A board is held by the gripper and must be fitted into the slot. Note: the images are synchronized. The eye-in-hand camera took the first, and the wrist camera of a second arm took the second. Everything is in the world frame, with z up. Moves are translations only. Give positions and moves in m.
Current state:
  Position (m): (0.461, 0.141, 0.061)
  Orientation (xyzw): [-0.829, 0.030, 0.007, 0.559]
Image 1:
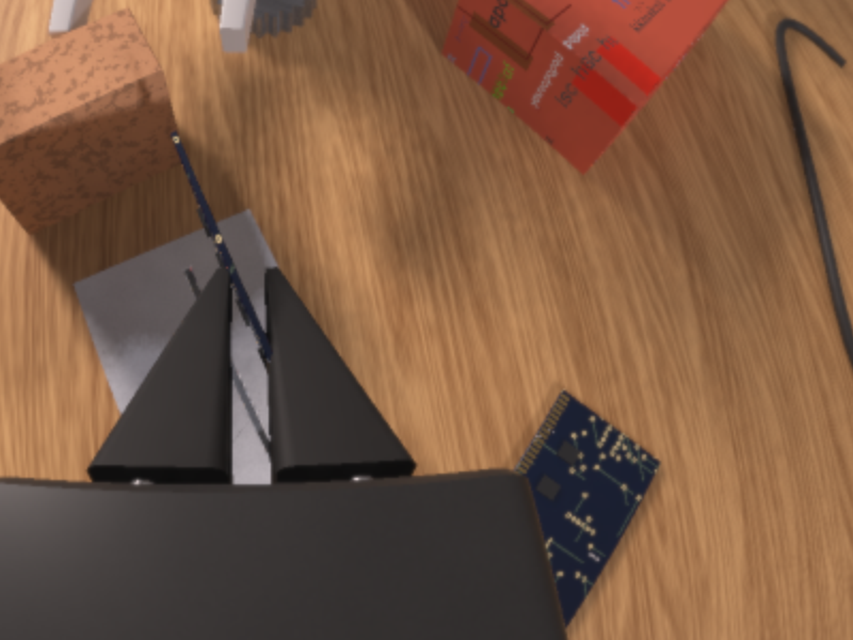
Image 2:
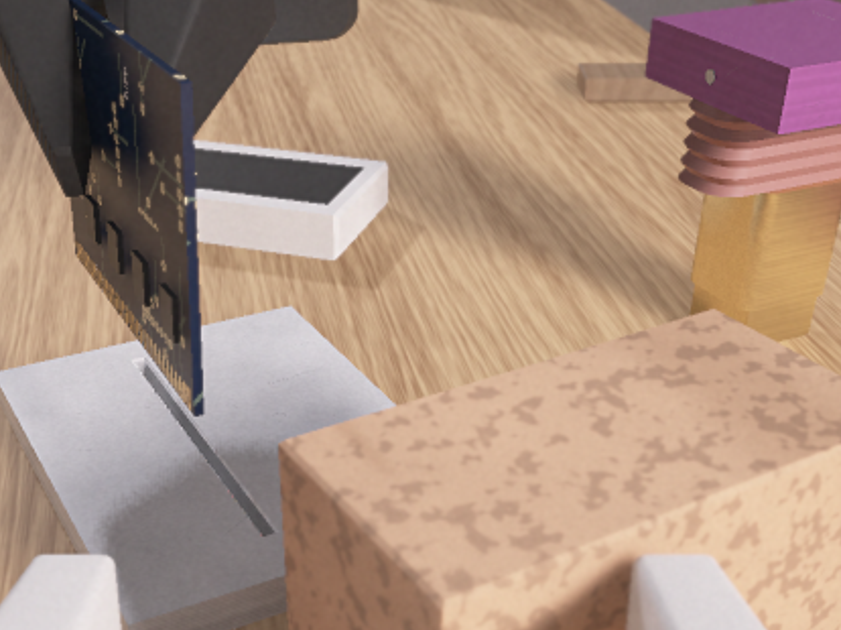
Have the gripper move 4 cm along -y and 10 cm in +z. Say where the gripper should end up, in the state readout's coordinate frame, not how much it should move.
(0.461, 0.101, 0.161)

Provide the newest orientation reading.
[-0.829, 0.030, 0.007, 0.559]
